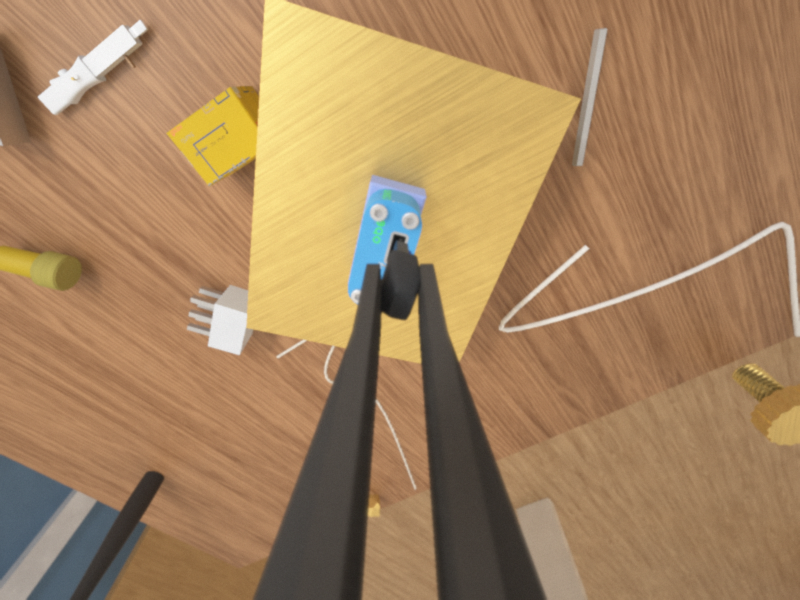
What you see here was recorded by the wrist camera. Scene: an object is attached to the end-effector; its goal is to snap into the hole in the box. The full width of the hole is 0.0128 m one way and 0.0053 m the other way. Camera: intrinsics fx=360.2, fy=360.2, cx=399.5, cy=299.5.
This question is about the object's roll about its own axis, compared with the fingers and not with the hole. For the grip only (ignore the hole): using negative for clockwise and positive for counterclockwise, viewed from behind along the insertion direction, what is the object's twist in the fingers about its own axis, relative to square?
-17°
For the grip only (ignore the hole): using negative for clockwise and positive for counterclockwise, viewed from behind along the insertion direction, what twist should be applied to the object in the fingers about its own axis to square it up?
17°
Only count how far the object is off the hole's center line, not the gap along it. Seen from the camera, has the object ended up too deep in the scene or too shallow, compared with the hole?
Too shallow
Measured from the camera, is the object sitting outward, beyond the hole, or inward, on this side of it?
Inward
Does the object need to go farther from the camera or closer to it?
Farther from the camera, by 3.3 mm.
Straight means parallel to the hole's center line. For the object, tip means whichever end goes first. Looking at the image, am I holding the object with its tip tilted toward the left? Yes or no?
Yes
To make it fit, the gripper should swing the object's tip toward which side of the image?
Right
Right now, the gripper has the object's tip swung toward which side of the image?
Left
